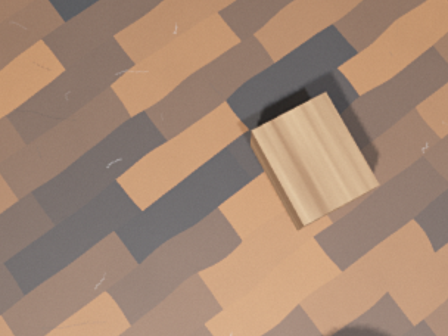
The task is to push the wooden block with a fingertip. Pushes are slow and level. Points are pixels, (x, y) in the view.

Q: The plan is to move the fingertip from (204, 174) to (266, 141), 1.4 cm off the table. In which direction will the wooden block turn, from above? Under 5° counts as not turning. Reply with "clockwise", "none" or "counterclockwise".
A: clockwise
